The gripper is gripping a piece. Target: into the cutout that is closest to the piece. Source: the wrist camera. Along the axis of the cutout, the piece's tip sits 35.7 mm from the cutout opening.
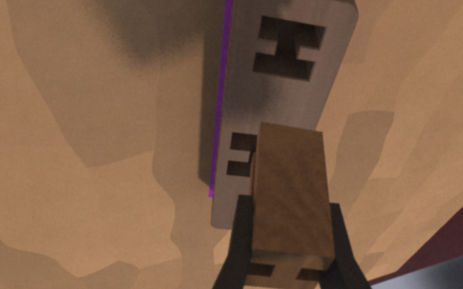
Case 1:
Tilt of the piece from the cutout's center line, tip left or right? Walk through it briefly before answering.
Tip at (285, 149)
50 mm back along its center line: (285, 268)
If it were straight, that would be at (293, 272)
The difference has a component of 6.9 px left
At about 3.36 px/mm, that's 6.9 / 3.36 = 2.1 mm
Its tail end leans asin(2.1 / 50) = 2° that way, so its tip points right
Answer: right

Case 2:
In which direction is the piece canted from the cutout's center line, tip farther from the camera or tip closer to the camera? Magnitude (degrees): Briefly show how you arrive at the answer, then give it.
Tip at (285, 149)
50 mm back along its center line: (285, 268)
If it were straight, that would be at (293, 272)
The difference has a component of 4.4 px closer to the camera
At about 1.4 px/mm, that's 4.4 / 1.4 = 3.1 mm
Its tail end leans asin(3.1 / 50) = 4° that way, so its tip points farther from the camera
Answer: farther, 4°

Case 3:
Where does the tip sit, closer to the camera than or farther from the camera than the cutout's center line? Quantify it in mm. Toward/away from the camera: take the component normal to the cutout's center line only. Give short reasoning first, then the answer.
Tip at (285, 149), cutout at (287, 51)
Gap along the axis ≈ 35.7 mm
Pushed straight in, it lands at (281, 88)
Its miss has a component of 36.2 px farther from the camera
Scale that way ≈ 2.07 px/mm
Offset = 36.2 / 2.07 = 17.5 mm
Answer: farther, 17.5 mm

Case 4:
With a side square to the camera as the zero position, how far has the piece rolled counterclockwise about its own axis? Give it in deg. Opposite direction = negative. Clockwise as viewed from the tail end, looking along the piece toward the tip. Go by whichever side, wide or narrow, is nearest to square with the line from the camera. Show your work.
Across its tip, its midline runs from (255, 144) to (313, 153)
Square to the camera, that would run from (255, 149) to (314, 149)
So it's rolled about 13° clockwise
Answer: -13

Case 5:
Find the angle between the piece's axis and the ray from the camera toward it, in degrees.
44°

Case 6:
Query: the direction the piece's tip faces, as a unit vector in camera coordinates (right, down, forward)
[0.00, -0.78, 0.62]

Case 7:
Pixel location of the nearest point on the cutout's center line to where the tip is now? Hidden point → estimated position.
(292, 113)

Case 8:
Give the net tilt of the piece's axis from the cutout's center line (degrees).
4°
